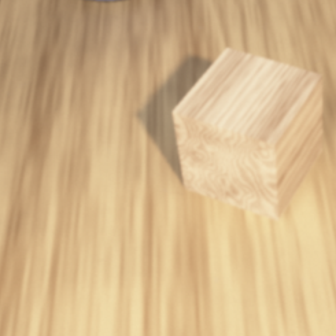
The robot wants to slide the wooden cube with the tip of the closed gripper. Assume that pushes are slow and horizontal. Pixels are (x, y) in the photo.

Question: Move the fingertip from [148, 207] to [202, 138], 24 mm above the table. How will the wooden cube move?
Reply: It slides, and turns clockwise by about 35° (seen from above).
